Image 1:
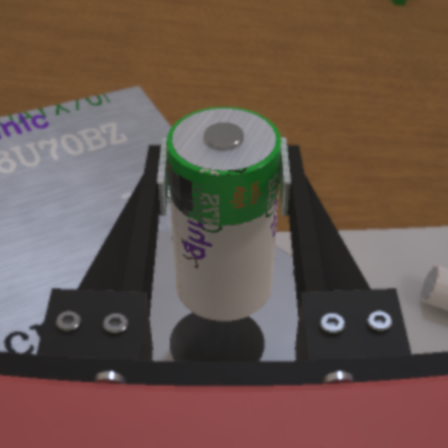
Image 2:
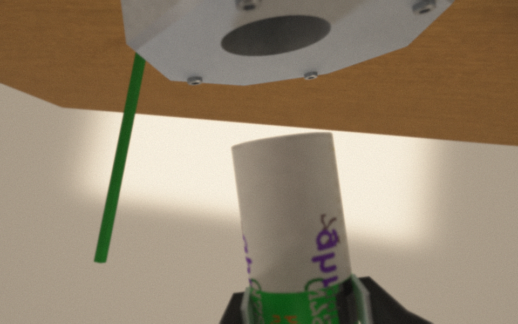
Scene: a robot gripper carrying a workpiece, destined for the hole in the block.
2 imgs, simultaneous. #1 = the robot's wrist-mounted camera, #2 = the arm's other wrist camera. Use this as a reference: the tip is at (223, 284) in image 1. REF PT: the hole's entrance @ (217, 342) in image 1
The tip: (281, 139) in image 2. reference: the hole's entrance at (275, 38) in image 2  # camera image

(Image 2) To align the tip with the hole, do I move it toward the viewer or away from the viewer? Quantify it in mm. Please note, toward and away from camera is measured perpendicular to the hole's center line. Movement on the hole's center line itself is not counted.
0.4 mm toward

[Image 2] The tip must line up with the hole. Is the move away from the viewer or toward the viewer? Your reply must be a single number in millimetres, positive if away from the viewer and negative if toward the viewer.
-0.4

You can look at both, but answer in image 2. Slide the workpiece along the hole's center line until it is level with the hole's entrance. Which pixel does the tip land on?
(267, 40)

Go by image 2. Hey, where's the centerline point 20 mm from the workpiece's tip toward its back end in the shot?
(291, 217)

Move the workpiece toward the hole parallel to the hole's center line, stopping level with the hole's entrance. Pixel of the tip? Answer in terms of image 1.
(223, 341)

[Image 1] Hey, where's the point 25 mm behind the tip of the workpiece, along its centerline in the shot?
(223, 218)

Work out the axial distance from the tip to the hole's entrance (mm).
25.9

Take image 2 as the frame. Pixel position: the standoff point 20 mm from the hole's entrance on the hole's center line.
(286, 115)
